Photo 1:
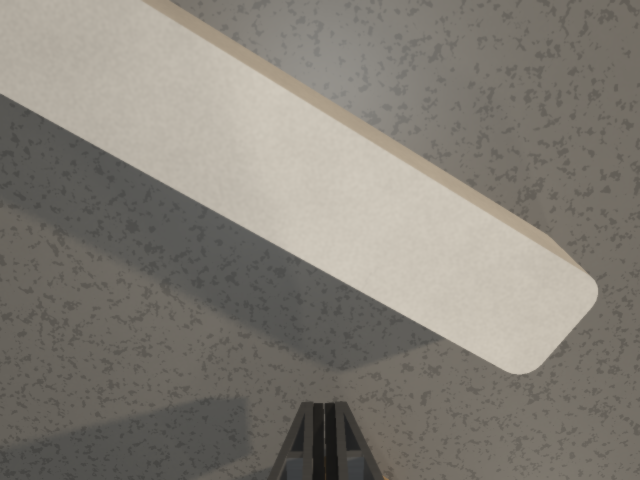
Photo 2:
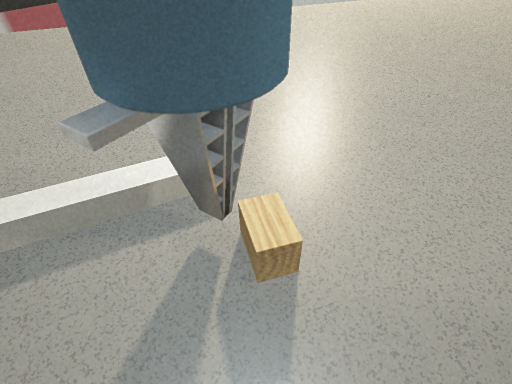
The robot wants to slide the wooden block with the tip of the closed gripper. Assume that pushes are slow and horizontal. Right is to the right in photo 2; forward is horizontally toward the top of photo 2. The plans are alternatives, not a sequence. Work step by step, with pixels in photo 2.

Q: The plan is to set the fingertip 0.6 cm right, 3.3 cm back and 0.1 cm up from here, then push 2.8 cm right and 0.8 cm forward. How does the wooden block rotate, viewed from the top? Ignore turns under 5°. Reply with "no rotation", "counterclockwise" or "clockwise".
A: Center of mass: (267, 235)
Path: (219, 254) to (272, 241)
Looking along the push, its line passes 0.5 cm right of the center of mass.
Pushing on the right turns it counterclockwise.
Answer: counterclockwise

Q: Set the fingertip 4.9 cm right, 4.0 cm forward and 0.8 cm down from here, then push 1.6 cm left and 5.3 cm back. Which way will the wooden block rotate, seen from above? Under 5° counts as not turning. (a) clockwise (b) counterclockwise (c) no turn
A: Center of mass: (267, 235)
Path: (289, 178) to (270, 234)
The line of the push goes through the center of mass.
That leaves almost no lever to turn it.
Answer: c

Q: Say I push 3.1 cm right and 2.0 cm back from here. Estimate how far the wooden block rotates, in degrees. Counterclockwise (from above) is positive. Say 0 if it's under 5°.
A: Center of mass: (267, 235)
Path: (215, 210) to (267, 235)
The line of the push goes through the center of mass.
The fingertip meets that side 38° from head-on, so it slides along it, and the force ends up left of the center of mass.
That turns it clockwise.
Answer: -18
